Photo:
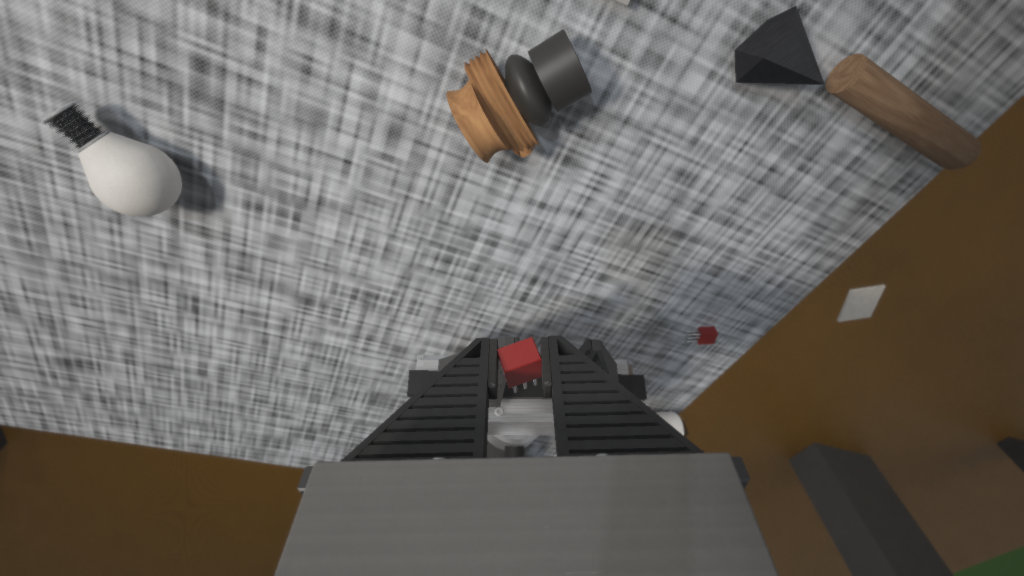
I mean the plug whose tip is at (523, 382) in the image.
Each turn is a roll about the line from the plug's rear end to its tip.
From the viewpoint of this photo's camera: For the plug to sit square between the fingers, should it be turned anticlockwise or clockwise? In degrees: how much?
clockwise, 18°

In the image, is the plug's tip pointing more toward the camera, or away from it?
away
